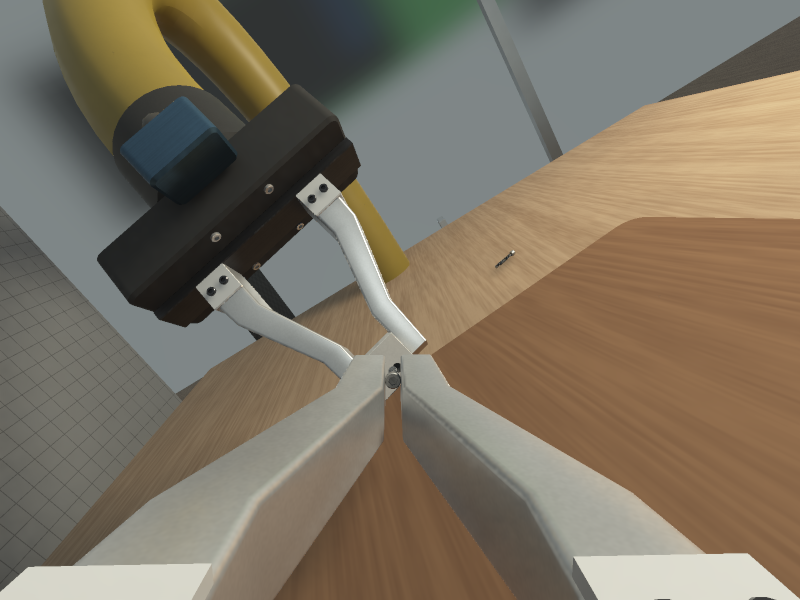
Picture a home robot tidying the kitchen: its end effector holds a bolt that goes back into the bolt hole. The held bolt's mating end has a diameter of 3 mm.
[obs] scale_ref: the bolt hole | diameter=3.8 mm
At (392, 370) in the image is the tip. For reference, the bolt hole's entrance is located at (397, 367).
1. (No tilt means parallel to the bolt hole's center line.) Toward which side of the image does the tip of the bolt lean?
Right
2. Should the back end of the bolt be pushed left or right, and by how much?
Right, 2°
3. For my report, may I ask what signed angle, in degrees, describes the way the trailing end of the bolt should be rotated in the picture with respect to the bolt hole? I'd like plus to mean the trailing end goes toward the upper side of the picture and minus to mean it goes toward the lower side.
+2°
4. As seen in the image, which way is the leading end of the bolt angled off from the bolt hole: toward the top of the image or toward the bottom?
top
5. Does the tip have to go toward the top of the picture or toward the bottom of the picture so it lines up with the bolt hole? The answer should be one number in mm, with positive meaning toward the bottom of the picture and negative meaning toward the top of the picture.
0.1
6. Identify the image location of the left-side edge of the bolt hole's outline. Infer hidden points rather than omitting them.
(392, 367)
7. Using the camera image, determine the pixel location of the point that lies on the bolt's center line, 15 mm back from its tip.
(392, 376)
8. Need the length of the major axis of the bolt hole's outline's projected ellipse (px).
10 px
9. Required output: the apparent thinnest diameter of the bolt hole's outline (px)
10 px
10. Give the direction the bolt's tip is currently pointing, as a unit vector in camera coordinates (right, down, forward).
[-0.02, 0.05, 1.00]
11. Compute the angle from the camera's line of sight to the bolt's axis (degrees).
7 deg
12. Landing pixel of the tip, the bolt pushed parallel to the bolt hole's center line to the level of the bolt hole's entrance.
(391, 367)
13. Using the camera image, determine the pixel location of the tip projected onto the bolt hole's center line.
(398, 370)
